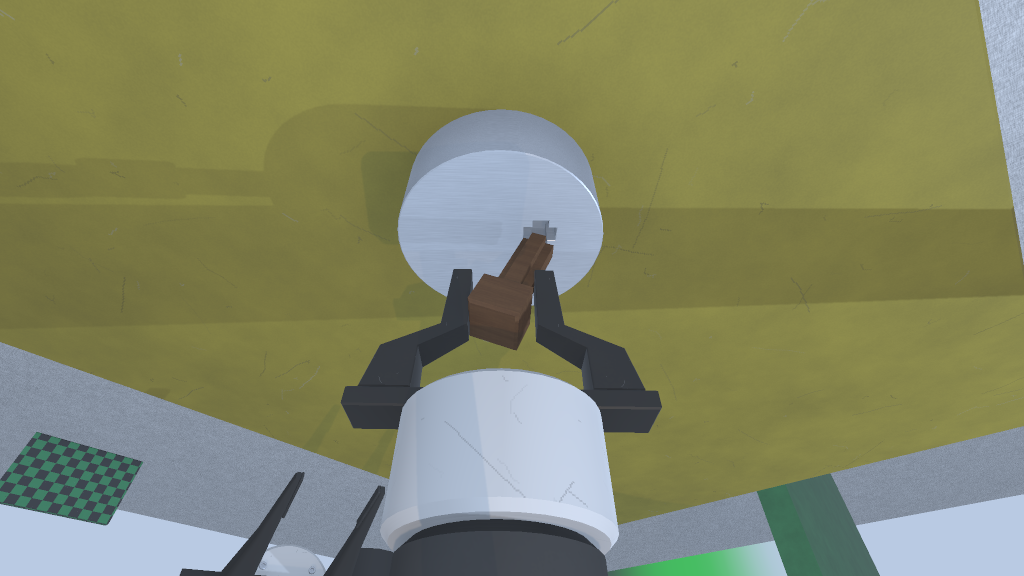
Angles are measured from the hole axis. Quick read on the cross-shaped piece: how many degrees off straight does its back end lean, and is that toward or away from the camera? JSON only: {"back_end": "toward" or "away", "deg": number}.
{"back_end": "toward", "deg": 8}

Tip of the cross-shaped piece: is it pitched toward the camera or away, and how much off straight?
Away, 8°

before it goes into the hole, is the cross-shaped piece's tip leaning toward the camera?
no

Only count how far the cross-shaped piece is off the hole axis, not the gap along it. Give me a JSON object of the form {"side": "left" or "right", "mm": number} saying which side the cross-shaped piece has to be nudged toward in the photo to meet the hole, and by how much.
{"side": "right", "mm": 0.8}

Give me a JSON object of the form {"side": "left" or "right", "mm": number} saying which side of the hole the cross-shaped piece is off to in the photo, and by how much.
{"side": "left", "mm": 0.8}

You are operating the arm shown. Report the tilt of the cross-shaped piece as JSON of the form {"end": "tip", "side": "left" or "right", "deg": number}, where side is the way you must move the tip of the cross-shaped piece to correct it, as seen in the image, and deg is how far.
{"end": "tip", "side": "left", "deg": 21}
